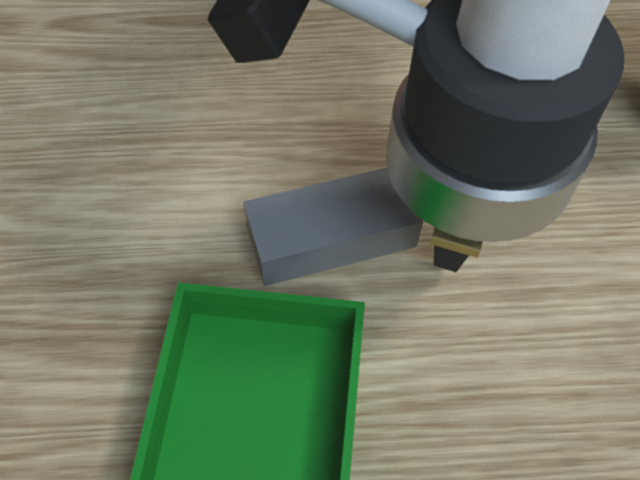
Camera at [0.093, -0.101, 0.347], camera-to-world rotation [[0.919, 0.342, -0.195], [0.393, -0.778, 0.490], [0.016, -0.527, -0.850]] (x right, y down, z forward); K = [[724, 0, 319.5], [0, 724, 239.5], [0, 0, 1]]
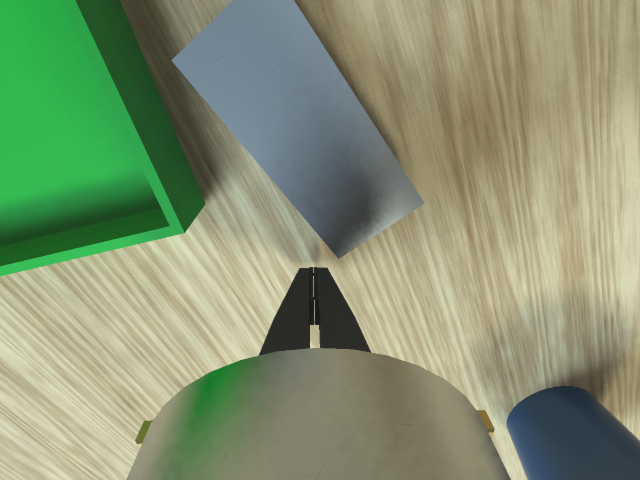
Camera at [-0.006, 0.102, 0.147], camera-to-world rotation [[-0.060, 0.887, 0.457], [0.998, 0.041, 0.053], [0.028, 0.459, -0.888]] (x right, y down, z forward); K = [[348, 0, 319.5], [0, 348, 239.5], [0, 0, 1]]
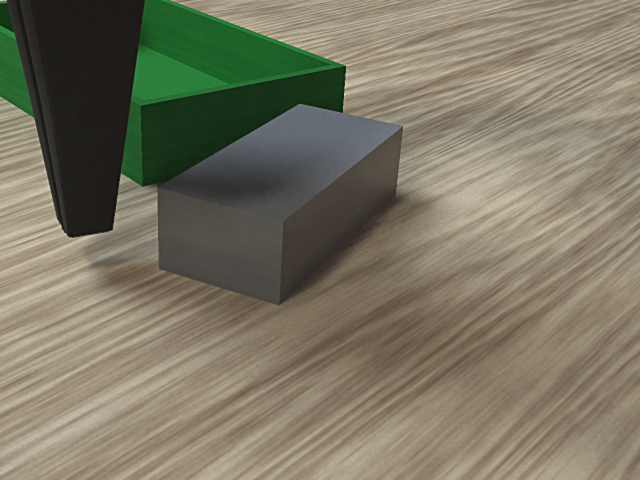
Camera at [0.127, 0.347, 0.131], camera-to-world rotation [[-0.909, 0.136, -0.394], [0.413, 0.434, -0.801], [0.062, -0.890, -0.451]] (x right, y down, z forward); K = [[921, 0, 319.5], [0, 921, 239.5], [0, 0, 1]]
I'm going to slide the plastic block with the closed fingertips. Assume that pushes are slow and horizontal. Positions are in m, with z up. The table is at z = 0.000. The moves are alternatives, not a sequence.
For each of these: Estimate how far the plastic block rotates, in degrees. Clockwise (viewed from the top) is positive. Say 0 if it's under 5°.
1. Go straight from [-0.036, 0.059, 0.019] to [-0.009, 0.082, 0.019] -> 0
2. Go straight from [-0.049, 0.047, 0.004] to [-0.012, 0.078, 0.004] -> 0
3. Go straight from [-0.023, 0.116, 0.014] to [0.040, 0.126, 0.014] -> 21
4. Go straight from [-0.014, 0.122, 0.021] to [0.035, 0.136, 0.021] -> 14
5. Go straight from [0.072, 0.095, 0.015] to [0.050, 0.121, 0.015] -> -21
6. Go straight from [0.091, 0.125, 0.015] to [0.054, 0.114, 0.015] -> 0
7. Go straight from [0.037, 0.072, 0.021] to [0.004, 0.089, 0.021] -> 31
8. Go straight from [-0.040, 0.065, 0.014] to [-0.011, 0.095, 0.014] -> 12
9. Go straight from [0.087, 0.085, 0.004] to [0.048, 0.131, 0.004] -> -31
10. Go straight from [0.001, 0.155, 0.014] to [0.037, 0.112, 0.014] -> 37
